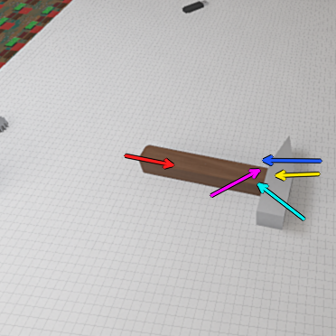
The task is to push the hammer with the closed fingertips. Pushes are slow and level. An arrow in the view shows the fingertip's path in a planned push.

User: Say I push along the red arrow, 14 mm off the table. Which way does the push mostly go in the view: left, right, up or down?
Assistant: right

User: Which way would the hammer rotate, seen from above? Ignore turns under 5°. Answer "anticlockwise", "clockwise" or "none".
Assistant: none
